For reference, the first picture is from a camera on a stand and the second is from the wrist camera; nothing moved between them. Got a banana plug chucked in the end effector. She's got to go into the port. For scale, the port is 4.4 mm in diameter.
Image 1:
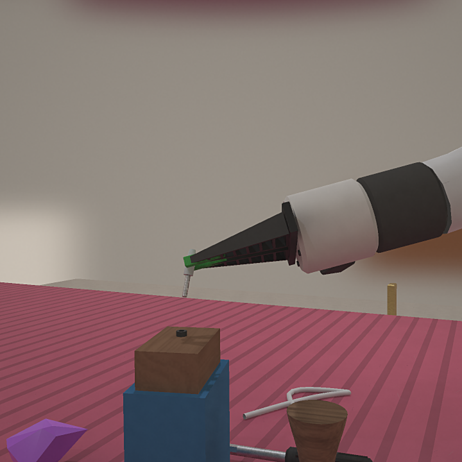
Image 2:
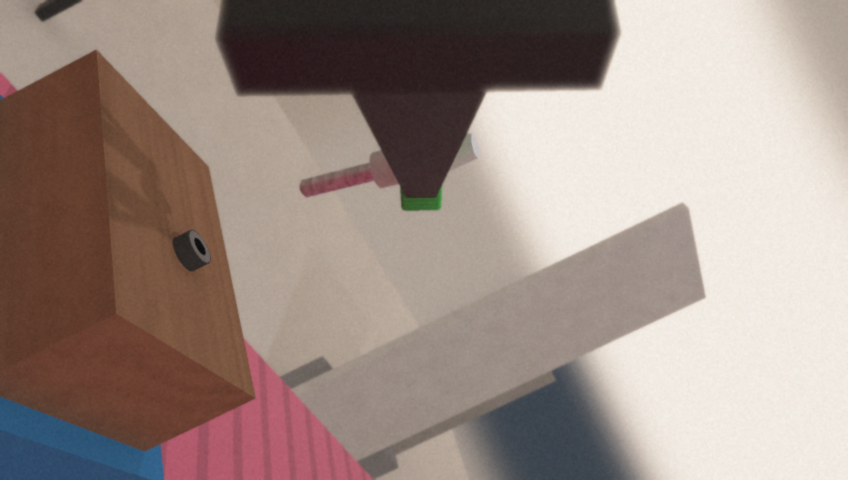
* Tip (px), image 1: (184, 297)
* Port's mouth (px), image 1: (181, 330)
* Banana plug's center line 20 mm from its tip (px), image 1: (188, 272)
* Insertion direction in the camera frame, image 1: [0.01, 1.00, 0.04]
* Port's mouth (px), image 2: (199, 246)
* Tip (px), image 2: (302, 188)
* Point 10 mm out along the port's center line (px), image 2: (239, 226)
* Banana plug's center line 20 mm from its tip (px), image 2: (386, 167)
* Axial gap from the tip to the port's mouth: 26.9 mm
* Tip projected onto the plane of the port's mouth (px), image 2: (193, 243)
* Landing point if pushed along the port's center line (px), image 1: (184, 330)

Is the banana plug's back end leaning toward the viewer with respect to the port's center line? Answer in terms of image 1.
No

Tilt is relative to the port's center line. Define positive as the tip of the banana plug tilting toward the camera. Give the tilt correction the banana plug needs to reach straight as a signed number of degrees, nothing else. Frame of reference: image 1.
-18

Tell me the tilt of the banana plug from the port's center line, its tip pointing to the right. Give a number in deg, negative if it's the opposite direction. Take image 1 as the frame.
-11

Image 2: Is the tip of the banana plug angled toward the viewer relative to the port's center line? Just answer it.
No

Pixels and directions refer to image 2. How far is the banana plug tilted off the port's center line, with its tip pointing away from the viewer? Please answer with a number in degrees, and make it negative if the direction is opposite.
+18

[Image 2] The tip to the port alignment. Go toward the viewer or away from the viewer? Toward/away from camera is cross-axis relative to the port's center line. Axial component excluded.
Away

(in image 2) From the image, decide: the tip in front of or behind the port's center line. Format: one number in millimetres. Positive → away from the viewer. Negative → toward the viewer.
-2.2
